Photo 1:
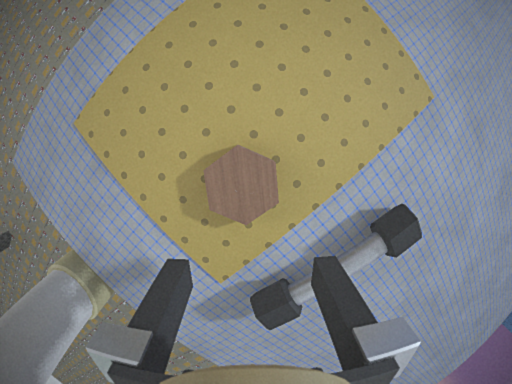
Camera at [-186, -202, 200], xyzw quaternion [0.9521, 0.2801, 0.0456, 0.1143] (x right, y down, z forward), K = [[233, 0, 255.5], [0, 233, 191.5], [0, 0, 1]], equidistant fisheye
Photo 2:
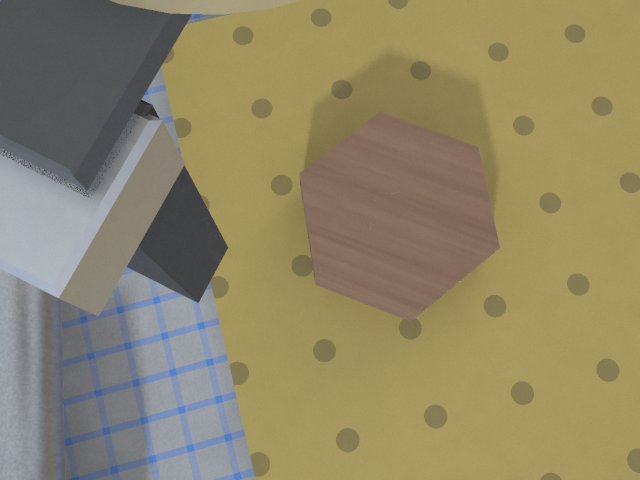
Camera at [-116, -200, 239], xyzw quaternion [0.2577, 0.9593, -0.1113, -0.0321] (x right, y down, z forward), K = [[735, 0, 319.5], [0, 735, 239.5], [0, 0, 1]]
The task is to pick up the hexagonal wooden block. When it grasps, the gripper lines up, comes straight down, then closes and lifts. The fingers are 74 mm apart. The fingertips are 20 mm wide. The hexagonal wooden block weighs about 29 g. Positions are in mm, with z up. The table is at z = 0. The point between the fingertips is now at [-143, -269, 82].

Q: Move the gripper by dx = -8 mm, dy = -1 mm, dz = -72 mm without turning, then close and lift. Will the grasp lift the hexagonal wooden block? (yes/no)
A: no

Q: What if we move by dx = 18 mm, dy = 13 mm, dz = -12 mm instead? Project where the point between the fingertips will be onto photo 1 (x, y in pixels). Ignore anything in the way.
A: [285, 260]

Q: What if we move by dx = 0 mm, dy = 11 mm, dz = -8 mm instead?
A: [261, 253]
